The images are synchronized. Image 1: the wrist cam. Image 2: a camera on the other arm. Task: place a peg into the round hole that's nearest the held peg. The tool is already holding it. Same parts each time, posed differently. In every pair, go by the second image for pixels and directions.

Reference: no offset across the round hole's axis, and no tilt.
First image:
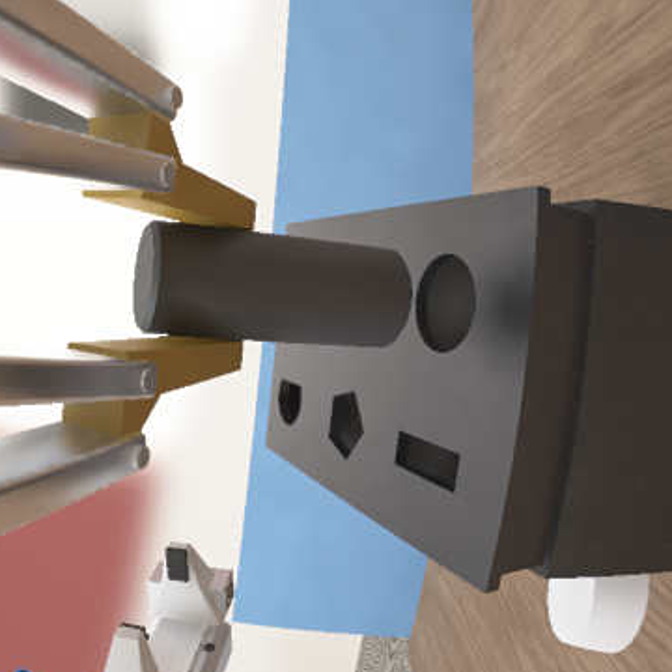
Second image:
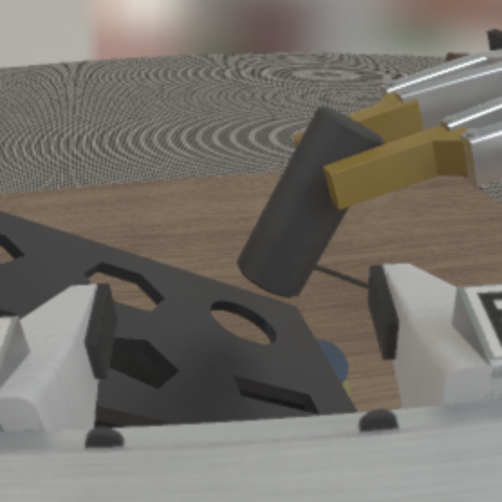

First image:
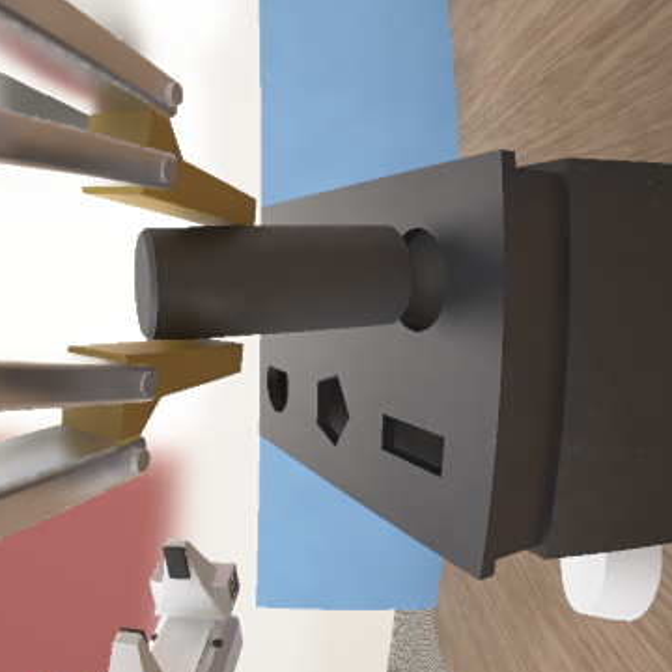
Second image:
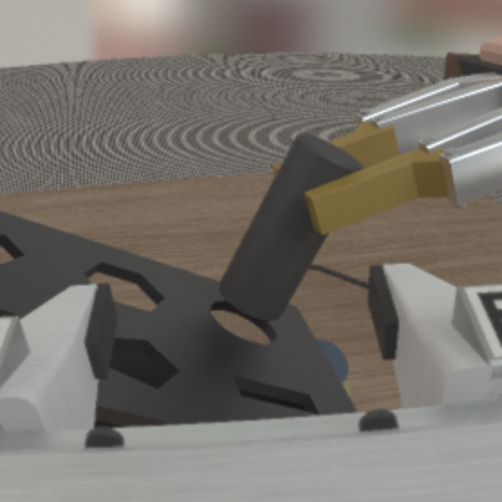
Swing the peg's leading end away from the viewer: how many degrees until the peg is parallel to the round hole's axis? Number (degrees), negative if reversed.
-2
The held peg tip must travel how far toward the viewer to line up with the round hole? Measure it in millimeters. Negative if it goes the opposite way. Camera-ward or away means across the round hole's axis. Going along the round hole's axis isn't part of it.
1
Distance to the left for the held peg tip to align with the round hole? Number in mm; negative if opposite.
-2
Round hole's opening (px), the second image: [243, 321]
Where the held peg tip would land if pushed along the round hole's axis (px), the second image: [239, 318]

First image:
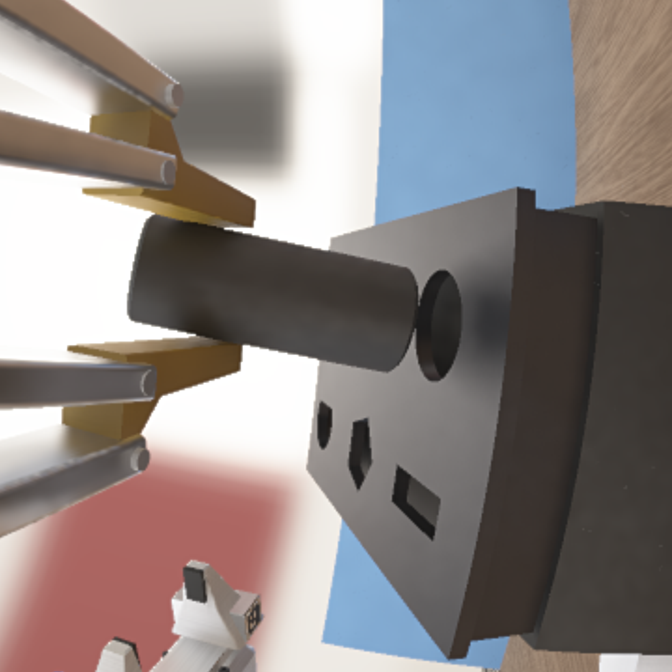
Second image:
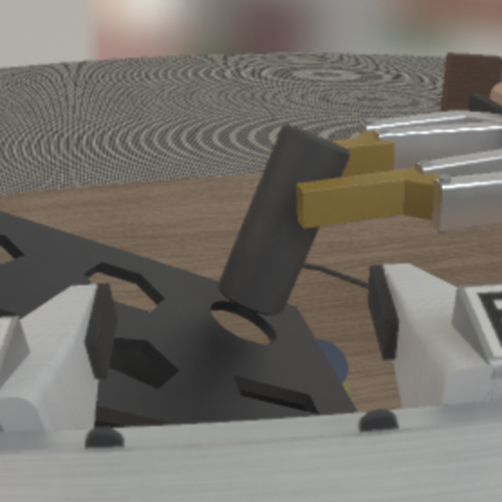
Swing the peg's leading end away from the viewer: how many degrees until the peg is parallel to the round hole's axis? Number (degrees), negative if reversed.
4
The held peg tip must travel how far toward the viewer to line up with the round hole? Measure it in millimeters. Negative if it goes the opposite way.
-1
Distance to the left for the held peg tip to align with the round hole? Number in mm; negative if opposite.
-2
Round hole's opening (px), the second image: [243, 321]
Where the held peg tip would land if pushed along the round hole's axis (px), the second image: [238, 319]
